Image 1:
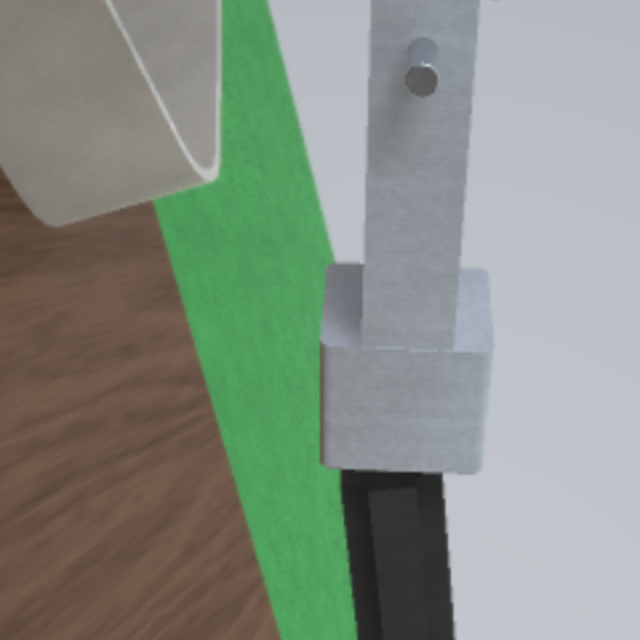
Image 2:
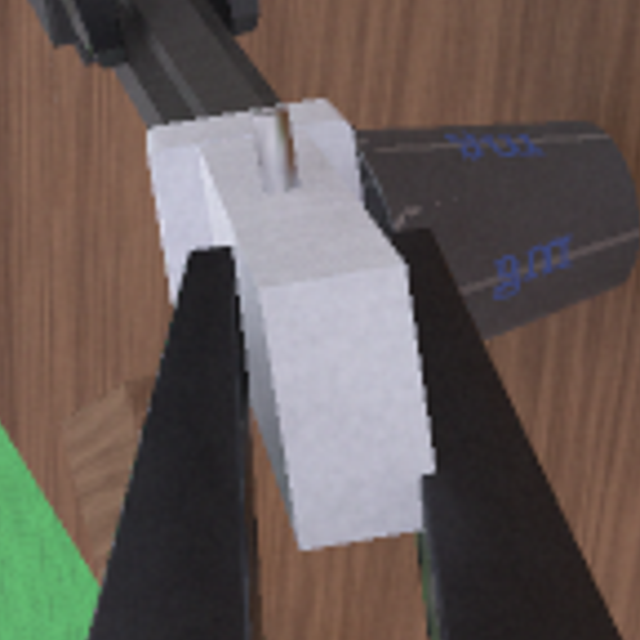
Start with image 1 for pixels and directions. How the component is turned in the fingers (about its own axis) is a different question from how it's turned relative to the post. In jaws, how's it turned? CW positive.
-4°
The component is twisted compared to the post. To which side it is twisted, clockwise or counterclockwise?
Clockwise
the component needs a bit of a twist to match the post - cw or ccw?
ccw
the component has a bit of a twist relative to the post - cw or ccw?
cw
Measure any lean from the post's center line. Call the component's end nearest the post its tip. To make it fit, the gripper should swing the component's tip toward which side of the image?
Right
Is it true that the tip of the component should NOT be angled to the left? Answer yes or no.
yes
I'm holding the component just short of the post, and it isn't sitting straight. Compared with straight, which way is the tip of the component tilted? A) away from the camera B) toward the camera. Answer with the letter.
A
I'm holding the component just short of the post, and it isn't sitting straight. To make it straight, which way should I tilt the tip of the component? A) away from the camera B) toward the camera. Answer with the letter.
B
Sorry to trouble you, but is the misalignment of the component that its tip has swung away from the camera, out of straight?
Yes
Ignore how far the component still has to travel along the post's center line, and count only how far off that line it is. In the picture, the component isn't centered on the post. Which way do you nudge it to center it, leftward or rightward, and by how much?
Leftward, 1.4 mm
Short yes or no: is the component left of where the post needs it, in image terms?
No
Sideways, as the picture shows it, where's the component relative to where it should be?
Too far right
